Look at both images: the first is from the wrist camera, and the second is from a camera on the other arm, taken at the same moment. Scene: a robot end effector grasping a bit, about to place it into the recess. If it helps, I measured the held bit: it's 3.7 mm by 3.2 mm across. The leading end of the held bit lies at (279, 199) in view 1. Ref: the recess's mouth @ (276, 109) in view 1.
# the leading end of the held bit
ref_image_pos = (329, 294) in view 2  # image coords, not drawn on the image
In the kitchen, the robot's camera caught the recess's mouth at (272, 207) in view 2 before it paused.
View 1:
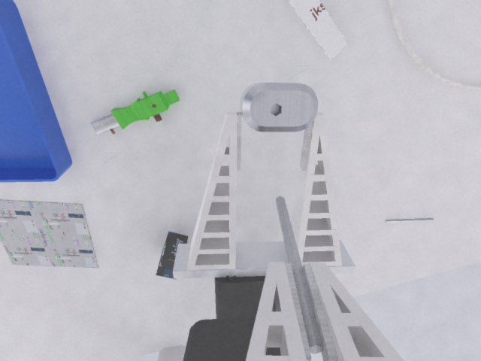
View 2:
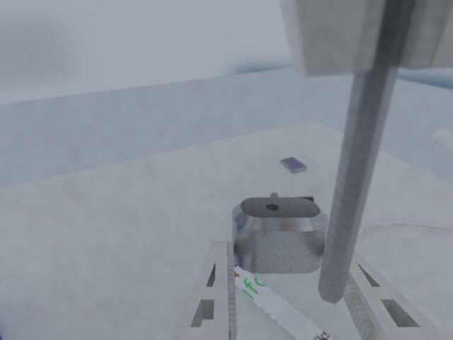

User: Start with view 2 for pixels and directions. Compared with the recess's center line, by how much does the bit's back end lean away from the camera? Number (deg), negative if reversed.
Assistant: -9
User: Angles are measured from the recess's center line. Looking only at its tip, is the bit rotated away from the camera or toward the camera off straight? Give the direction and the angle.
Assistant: Away from the camera, 9°
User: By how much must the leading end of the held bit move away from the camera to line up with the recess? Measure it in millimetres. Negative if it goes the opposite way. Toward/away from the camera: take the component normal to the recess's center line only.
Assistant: 30
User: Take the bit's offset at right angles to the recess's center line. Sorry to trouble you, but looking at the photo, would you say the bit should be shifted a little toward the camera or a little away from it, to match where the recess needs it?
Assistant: away
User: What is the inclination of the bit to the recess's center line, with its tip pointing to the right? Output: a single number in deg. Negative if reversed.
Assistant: 1
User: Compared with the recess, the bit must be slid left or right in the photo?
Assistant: Left
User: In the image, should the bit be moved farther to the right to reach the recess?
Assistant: No
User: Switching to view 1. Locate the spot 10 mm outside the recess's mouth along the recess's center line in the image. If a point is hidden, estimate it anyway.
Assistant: (282, 113)
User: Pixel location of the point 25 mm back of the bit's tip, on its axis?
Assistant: (290, 245)
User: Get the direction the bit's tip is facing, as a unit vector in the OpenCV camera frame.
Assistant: [0.01, -0.47, 0.88]
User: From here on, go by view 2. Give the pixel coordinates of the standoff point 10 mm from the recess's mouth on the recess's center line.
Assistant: (275, 174)
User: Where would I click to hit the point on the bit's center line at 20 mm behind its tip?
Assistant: (351, 187)
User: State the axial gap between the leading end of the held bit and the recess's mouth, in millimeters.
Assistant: 3
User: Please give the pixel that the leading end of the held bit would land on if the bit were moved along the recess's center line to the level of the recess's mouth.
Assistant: (327, 306)
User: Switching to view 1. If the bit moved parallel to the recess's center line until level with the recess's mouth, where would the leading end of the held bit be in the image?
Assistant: (278, 196)
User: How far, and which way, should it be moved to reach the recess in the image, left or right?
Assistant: 3 mm left
